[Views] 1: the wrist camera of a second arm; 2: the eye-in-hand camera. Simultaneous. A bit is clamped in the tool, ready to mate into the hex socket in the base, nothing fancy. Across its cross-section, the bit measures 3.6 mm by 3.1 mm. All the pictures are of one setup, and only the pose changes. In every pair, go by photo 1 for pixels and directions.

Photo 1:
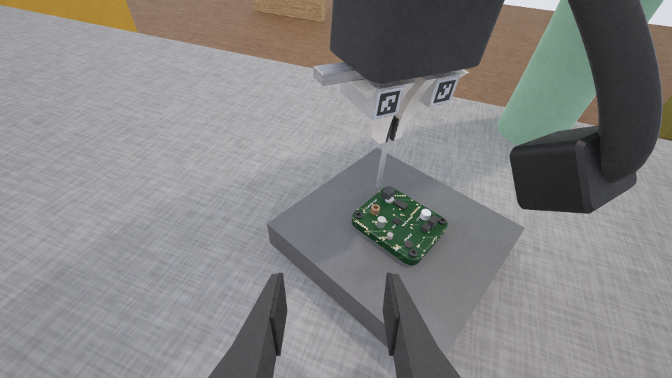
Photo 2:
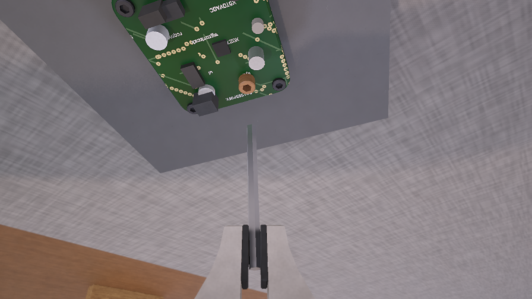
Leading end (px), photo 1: (378, 186)
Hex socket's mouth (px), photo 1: (375, 207)

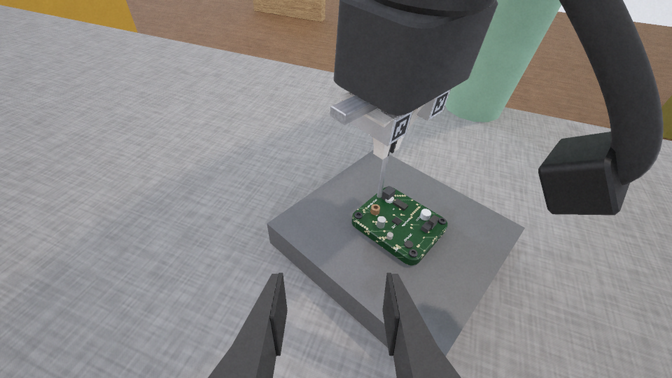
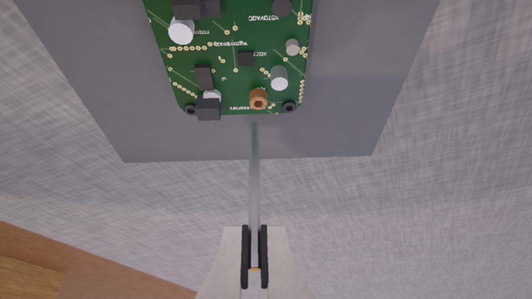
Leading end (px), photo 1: (379, 196)
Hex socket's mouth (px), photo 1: (375, 207)
